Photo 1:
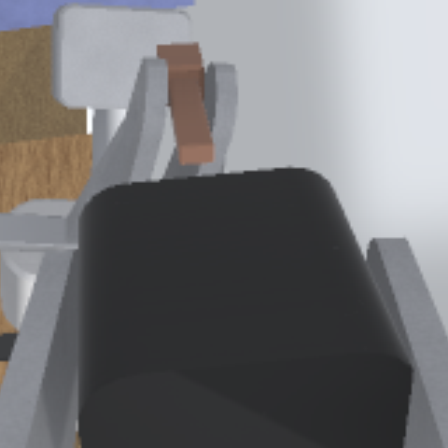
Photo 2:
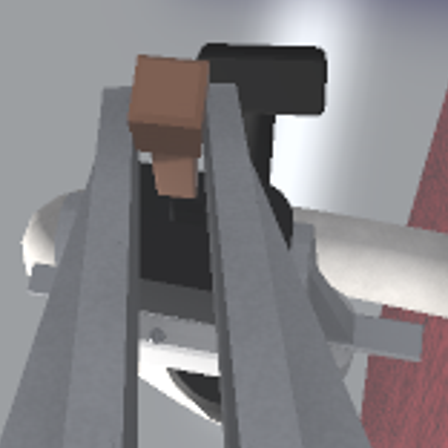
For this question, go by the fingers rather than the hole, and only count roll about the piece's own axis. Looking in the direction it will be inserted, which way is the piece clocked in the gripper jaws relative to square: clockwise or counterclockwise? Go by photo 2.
Clockwise
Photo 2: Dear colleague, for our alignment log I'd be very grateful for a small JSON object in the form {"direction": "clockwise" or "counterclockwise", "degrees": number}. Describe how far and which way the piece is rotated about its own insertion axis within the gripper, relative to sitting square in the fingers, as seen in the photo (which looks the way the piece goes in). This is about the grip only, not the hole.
{"direction": "clockwise", "degrees": 9}
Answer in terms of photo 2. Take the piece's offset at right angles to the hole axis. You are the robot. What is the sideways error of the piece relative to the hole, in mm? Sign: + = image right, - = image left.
-1.5 mm
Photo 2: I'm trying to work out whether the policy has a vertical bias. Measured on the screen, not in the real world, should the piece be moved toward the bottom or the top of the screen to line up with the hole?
Top
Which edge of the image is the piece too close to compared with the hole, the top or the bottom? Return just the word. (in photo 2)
bottom
